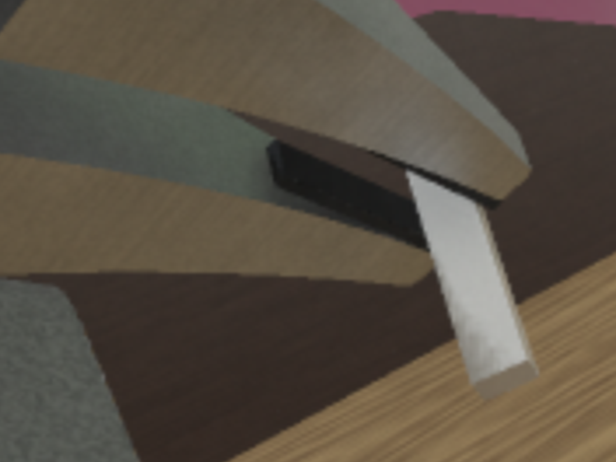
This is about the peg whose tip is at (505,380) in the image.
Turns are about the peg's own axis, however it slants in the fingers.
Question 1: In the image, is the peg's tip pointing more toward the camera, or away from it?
Toward

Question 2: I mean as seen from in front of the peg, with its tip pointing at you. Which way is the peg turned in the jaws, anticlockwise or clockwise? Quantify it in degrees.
Clockwise, 26°
